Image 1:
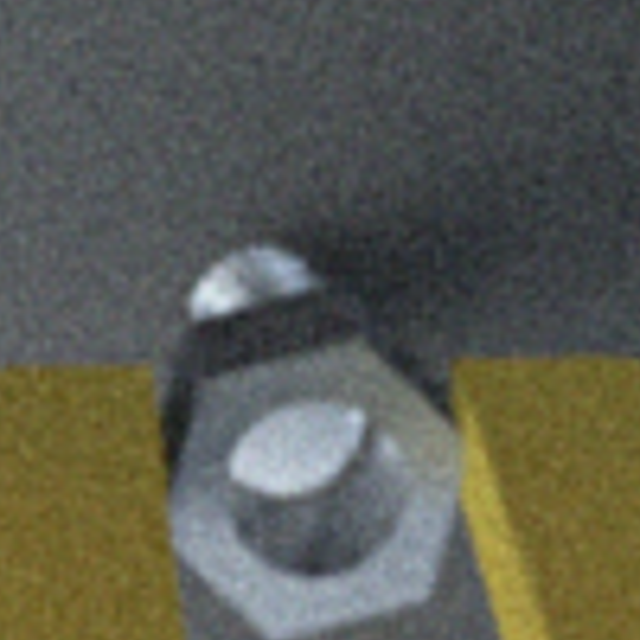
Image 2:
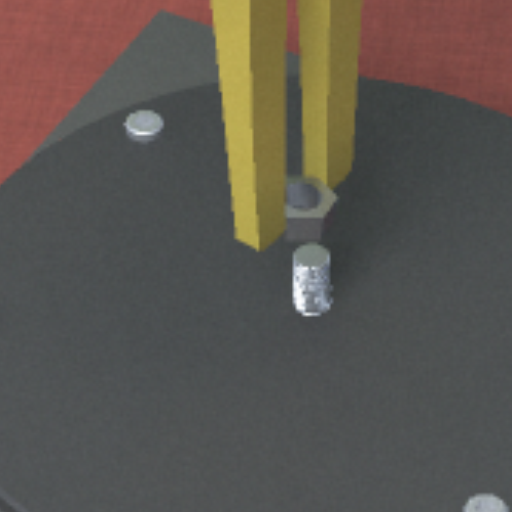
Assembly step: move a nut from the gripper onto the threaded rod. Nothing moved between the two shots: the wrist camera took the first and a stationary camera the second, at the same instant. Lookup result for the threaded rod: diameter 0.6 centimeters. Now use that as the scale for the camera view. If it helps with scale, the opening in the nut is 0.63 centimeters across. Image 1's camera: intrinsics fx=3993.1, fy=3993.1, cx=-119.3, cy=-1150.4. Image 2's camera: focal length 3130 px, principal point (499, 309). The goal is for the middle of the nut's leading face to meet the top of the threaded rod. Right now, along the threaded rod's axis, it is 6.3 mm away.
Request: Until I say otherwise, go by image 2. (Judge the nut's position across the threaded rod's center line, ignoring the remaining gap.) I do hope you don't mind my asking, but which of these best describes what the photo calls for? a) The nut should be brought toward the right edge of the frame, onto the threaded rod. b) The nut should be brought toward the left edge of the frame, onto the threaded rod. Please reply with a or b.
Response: a
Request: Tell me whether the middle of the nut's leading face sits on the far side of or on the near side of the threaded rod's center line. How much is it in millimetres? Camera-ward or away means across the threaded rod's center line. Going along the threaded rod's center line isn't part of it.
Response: 1.4 mm to the far side
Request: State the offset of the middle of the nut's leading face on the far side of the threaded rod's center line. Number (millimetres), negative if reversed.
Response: +1.4
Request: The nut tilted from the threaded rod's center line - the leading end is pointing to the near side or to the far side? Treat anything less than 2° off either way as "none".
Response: none
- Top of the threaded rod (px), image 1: (283, 419)
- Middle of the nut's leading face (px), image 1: (293, 422)
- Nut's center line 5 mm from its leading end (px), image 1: (315, 489)
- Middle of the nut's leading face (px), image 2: (299, 220)
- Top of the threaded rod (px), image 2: (311, 255)
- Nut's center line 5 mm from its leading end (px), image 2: (302, 196)
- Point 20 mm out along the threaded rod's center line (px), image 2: (309, 160)
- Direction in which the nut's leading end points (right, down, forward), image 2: [-0.14, 0.71, 0.69]
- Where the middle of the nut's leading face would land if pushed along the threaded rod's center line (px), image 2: (299, 249)
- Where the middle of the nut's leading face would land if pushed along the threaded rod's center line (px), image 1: (280, 358)
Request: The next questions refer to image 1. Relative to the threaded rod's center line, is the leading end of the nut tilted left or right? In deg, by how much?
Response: 3° left
